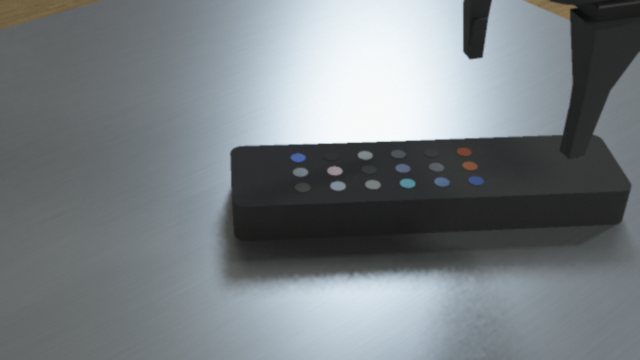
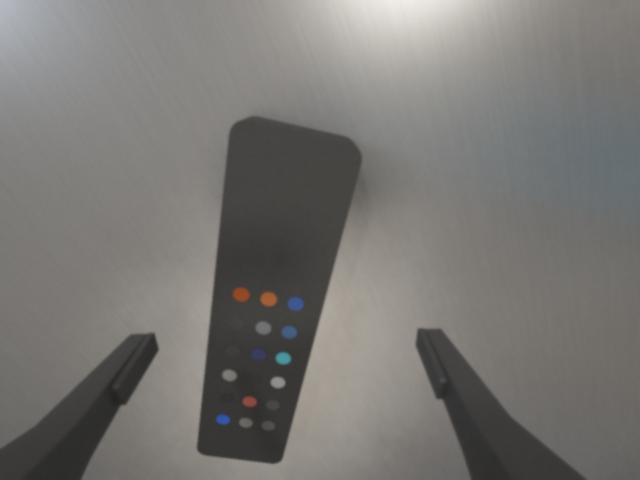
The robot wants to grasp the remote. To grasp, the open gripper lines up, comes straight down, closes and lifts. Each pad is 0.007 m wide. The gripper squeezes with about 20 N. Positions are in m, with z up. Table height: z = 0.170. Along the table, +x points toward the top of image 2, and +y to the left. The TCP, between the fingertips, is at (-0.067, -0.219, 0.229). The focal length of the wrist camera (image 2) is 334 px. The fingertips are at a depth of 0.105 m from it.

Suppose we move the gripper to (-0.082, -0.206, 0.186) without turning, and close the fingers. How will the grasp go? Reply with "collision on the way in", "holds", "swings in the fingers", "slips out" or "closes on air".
holds
